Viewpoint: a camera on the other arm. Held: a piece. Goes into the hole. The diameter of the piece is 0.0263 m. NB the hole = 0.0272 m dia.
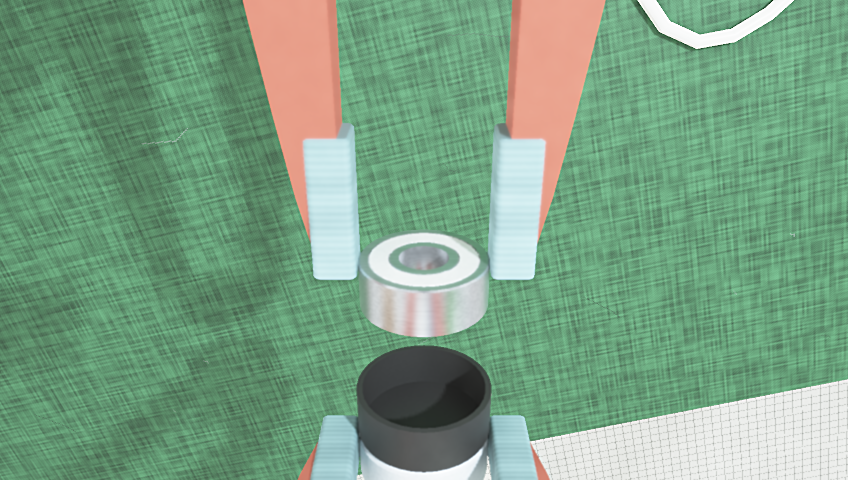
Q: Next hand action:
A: It's lined up and straight, so guide it straight in.
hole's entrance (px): (424, 385)
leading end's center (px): (423, 300)
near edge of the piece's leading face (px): (423, 336)
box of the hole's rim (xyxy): [362, 348, 485, 427]
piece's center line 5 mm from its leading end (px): (423, 278)
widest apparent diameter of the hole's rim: 123 px
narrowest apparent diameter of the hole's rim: 80 px
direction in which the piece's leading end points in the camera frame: [0.00, 0.89, 0.45]
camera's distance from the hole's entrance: 14.9 cm
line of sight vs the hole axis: 51°
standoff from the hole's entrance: 0.0220 m
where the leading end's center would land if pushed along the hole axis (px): (423, 385)
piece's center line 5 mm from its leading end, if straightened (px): (423, 278)
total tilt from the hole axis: 0°
